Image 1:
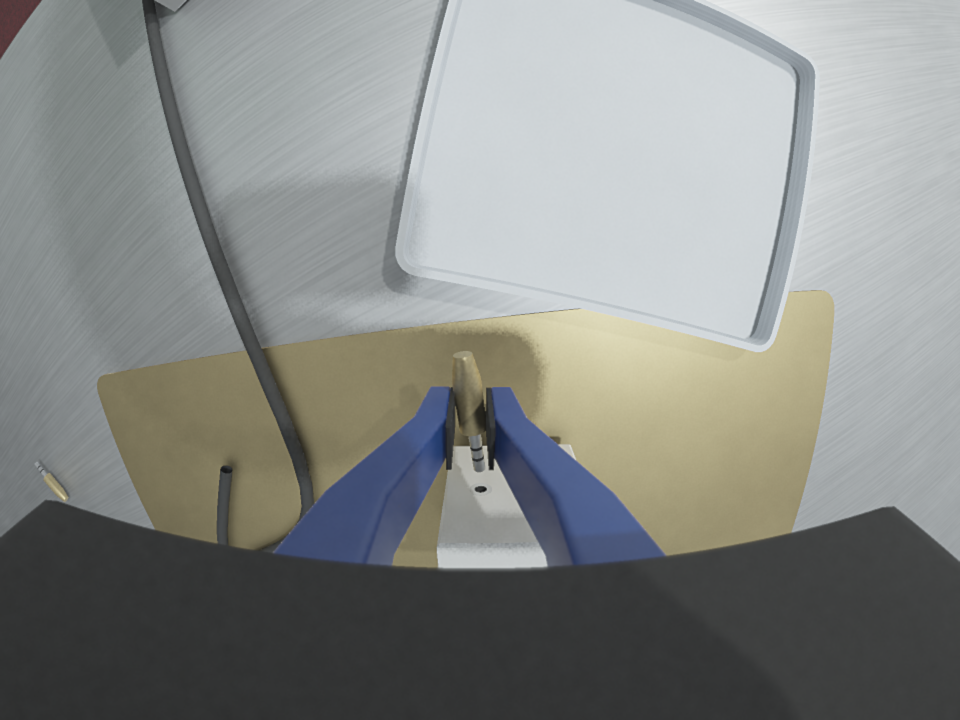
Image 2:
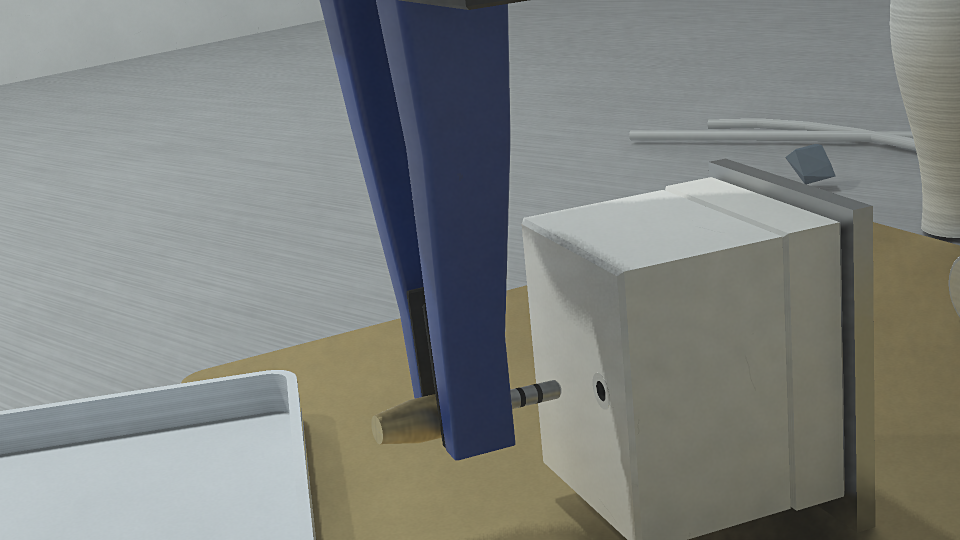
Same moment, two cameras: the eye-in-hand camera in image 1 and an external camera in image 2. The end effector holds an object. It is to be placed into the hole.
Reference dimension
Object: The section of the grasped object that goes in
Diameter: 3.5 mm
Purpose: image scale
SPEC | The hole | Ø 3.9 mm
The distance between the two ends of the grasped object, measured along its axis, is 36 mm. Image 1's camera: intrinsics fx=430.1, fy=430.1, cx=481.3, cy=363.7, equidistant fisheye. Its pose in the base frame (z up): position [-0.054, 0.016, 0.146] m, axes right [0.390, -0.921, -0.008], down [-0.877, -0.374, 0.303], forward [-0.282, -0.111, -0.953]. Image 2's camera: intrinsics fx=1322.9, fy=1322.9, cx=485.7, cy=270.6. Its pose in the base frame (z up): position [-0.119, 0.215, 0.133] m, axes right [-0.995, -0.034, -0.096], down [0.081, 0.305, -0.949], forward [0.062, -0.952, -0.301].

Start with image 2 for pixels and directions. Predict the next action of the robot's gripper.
Swing the object's back end 7 deg to the far side, pivoting on its tip. Move the object 0.23 cm toward the bottom of the picture and 0.12 cm to the far side. Then slide it straight in.
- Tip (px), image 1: (479,470)
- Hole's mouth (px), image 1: (480,489)
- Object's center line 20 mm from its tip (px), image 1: (470,409)
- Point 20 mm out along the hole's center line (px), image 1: (479,431)
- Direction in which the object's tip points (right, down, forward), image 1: [0.12, 0.92, 0.36]
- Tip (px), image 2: (558,388)
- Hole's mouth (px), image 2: (601,391)
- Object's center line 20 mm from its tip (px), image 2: (460,410)
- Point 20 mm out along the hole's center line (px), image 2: (501,416)
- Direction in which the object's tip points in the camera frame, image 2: [0.88, -0.16, 0.44]
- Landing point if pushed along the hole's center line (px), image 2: (600,378)
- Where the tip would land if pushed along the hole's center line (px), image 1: (480,494)
